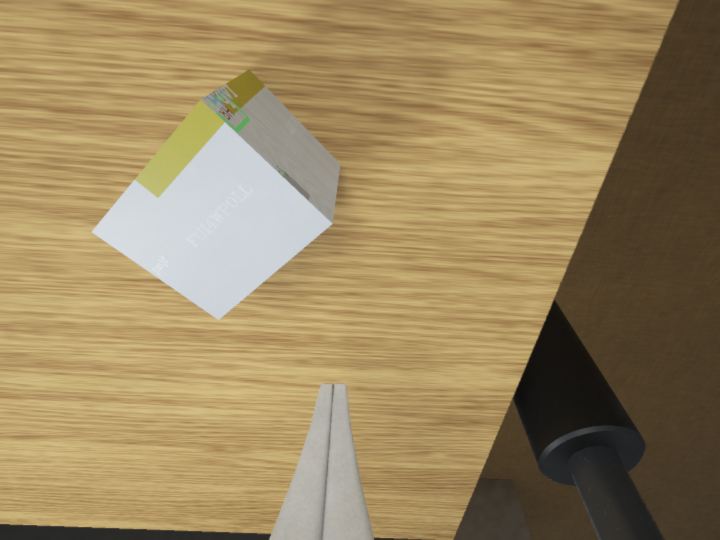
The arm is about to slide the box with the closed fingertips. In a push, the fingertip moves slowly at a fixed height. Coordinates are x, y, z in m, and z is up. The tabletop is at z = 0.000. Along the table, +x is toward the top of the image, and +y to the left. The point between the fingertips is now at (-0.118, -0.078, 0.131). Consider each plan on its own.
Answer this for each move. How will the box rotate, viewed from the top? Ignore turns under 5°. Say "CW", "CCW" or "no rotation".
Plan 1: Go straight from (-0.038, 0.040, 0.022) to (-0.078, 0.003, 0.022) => CCW
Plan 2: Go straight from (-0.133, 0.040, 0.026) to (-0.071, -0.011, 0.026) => CW
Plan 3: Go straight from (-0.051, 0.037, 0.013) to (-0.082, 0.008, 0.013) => CCW
